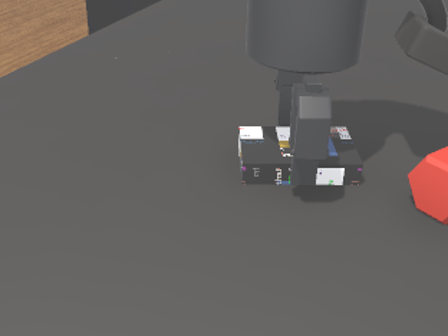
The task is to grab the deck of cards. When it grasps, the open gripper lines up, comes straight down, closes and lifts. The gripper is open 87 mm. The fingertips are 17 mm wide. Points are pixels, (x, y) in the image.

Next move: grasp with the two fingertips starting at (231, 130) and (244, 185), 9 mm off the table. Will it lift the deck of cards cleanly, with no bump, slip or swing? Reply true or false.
true
